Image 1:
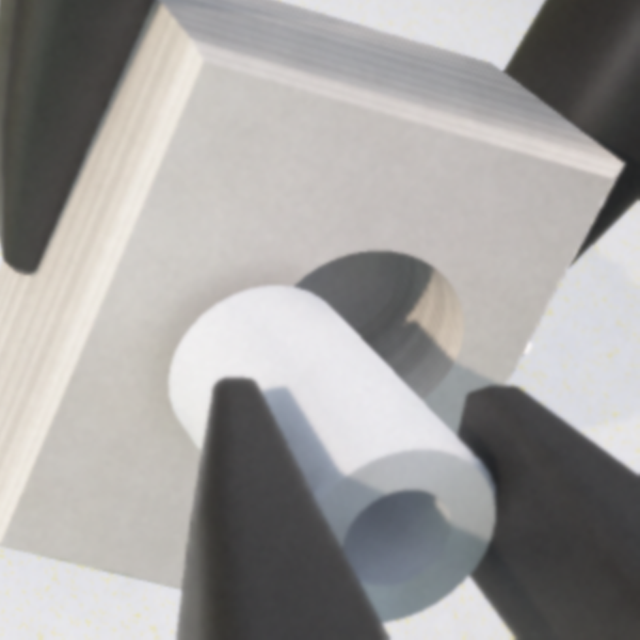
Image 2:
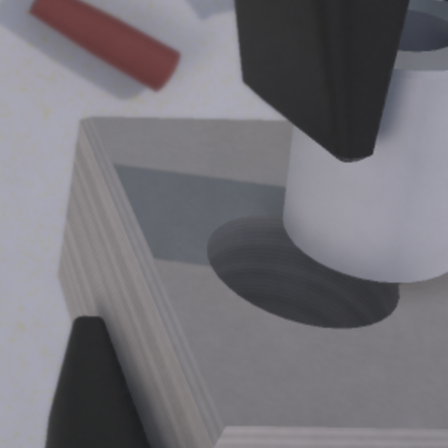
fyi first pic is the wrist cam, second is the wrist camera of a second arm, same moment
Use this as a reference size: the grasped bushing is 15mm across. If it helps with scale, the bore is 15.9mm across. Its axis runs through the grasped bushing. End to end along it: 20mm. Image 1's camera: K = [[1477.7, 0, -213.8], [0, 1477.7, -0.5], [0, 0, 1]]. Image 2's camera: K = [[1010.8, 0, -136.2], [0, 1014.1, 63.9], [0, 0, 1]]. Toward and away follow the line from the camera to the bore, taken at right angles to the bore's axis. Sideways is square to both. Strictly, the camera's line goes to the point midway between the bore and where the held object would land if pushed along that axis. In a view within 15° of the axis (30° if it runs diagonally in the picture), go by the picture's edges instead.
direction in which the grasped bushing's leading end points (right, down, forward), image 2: [0.10, 0.88, 0.47]
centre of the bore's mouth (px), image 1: (364, 338)
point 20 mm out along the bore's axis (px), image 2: (356, 63)
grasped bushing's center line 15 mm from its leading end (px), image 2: (394, 85)
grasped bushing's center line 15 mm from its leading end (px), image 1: (356, 488)
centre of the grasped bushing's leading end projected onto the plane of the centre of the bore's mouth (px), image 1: (253, 359)
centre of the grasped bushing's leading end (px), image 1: (258, 368)
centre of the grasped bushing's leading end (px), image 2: (370, 228)

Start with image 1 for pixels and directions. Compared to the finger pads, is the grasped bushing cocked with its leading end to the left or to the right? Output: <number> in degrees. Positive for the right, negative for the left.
-8

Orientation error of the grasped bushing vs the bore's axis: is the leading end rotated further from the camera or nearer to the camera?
nearer

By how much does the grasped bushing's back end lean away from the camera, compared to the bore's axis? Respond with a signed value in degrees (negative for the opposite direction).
5
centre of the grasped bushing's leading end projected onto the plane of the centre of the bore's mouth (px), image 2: (367, 240)
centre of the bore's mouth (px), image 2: (300, 267)

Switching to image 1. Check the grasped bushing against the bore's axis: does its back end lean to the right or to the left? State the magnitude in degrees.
right, 6 degrees

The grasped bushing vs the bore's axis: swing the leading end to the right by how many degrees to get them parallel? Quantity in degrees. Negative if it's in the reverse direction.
6
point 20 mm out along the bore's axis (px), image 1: (481, 498)
